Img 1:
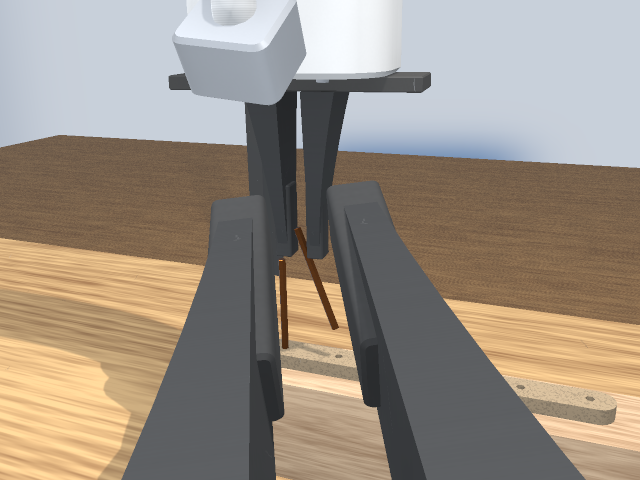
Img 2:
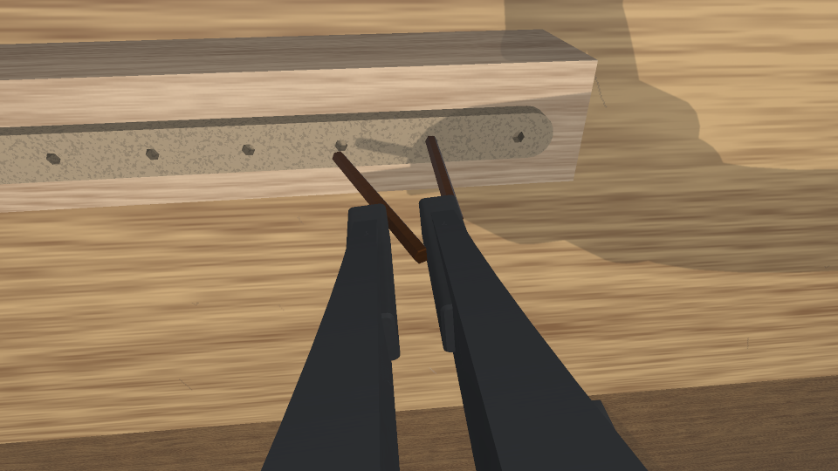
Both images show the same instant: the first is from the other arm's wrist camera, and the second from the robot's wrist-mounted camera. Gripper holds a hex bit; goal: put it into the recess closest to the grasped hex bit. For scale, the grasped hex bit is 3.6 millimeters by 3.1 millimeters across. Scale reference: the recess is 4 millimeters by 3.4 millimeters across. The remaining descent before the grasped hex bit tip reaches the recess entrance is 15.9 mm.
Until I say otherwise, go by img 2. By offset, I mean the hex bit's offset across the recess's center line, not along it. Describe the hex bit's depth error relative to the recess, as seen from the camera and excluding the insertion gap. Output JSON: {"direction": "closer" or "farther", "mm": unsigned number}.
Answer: {"direction": "closer", "mm": 3}
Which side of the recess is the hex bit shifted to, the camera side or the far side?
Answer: The camera side, 3 mm.
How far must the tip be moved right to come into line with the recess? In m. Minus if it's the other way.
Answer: 0.001
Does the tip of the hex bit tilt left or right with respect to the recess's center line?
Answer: Left
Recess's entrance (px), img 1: (338, 356)
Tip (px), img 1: (335, 328)
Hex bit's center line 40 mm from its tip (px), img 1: (304, 248)
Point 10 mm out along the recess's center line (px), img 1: (338, 337)
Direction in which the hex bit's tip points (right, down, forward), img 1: [0.35, 0.92, 0.16]
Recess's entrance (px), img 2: (341, 145)
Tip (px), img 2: (338, 156)
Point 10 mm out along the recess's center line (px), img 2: (339, 159)
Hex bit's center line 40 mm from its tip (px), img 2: (401, 230)
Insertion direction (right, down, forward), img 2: [-0.10, -0.56, 0.82]
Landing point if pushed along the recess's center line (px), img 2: (340, 134)
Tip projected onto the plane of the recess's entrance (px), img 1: (335, 359)
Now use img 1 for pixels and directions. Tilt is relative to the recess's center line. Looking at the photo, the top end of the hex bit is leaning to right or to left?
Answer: left
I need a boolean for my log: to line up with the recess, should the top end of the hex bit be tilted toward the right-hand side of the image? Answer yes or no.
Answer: yes
